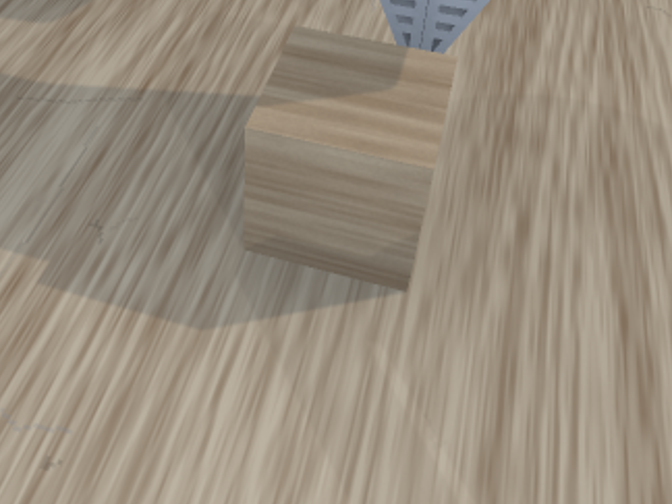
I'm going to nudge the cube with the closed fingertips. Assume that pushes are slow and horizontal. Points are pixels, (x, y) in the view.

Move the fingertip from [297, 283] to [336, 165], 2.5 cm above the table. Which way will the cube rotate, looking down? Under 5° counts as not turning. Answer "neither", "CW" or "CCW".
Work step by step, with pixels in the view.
In the view, it goes mostly up.
The center of mass is at [349, 154]. Projected to the push's height, it's at [353, 122].
The push's line passes through the center of mass.
Pushing up, through the center of mass, slides it with almost no turn.
Answer: neither
